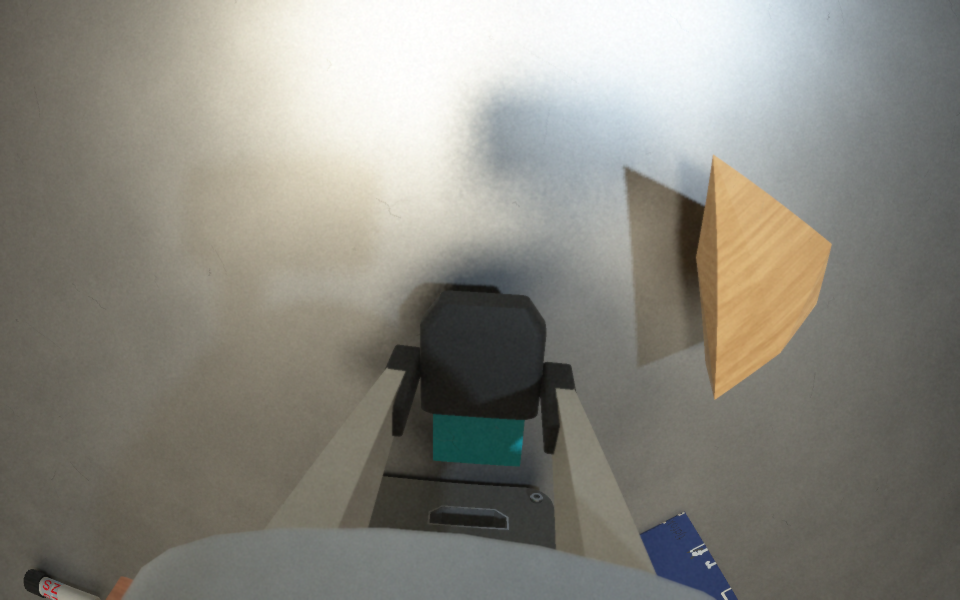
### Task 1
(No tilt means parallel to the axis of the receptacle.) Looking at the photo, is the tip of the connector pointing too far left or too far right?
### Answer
It's pointing too far right.

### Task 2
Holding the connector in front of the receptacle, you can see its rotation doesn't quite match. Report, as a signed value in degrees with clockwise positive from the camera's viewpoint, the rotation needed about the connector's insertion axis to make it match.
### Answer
-4 degrees

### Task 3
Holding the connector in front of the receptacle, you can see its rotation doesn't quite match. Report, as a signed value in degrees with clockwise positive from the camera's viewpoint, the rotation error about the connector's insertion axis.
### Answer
+4 degrees

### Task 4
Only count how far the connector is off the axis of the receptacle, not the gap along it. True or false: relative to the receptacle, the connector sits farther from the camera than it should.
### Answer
False

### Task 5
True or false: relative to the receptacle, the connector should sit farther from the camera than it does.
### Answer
True

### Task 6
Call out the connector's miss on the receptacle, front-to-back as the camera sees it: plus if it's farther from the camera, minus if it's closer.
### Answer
-4.4 mm
